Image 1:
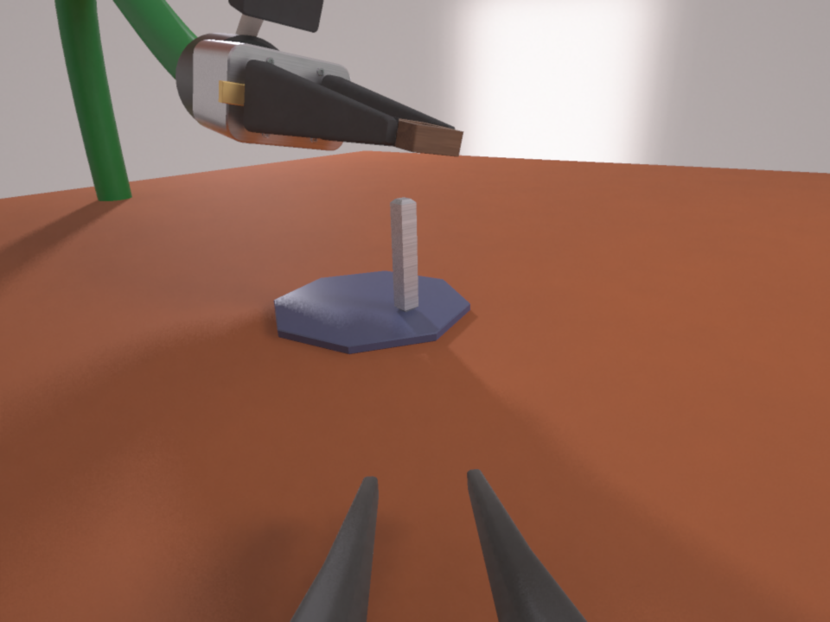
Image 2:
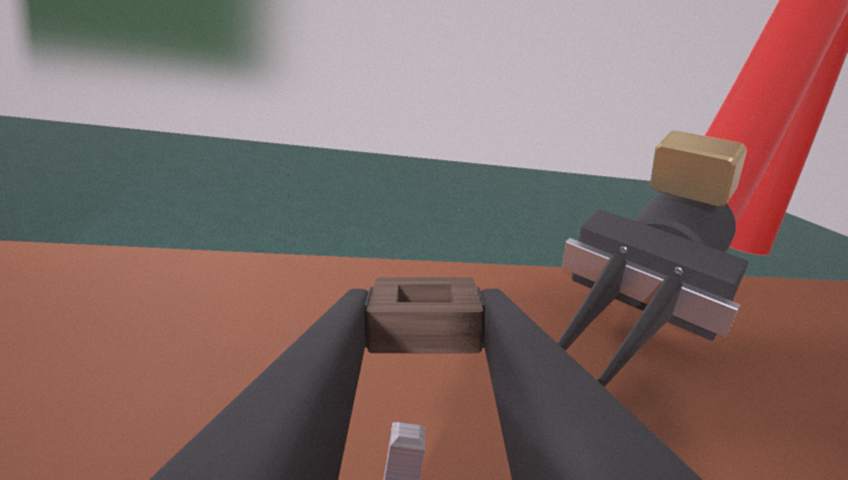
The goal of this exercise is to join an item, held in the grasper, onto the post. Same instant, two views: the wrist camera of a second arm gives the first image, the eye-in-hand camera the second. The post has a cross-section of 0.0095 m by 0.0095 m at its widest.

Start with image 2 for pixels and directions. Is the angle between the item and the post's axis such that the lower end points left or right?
Right
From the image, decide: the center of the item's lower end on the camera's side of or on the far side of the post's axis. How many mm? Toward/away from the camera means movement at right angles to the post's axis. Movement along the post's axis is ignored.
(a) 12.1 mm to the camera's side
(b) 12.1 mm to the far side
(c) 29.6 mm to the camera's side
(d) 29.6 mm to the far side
b
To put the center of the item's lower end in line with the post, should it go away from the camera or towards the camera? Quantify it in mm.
12.1 mm towards
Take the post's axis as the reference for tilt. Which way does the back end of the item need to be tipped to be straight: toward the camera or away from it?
The back end needs to be tipped toward the camera.
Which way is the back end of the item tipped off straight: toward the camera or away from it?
The back end is tipped away from the camera.
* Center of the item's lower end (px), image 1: (416, 148)
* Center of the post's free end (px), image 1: (402, 198)
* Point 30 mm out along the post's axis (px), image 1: (401, 136)
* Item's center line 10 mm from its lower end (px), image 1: (420, 126)
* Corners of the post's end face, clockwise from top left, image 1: (395, 198), (403, 197), (410, 198), (402, 200)
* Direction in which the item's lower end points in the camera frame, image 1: [-0.17, 0.91, 0.38]
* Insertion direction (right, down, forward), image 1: [0.02, 0.92, 0.38]
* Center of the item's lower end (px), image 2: (424, 331)
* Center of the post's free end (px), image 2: (409, 430)
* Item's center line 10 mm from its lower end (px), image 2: (424, 297)
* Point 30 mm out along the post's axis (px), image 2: (425, 337)
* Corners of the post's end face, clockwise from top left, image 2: (399, 422), (419, 425), (419, 438), (398, 436)
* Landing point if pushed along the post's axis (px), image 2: (412, 403)
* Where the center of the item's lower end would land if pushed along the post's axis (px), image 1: (417, 201)
